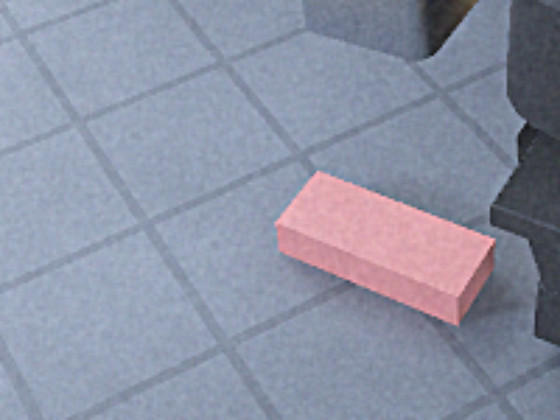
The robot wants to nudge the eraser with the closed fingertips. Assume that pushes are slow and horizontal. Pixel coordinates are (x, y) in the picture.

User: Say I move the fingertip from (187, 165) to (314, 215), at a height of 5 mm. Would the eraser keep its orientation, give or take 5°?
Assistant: Yes
